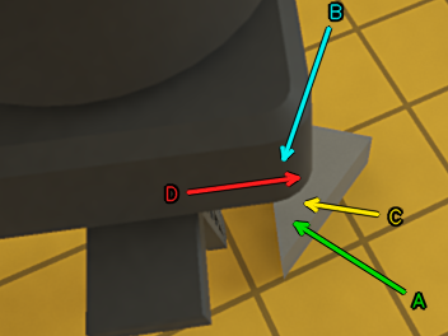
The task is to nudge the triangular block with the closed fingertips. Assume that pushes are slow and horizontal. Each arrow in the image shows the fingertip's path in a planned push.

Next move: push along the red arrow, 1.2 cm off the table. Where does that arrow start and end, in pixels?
From (188, 192) to (297, 177)

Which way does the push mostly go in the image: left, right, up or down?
right

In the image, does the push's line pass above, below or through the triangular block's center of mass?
Through it

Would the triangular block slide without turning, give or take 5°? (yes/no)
yes
